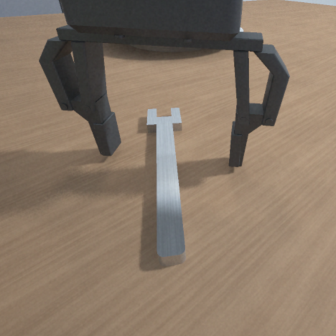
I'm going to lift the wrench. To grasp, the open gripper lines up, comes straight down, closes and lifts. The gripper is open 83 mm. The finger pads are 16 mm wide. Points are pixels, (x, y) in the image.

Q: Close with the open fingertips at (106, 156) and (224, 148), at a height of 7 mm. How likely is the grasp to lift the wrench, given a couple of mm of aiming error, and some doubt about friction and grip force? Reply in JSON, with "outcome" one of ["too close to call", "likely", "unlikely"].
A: {"outcome": "too close to call"}
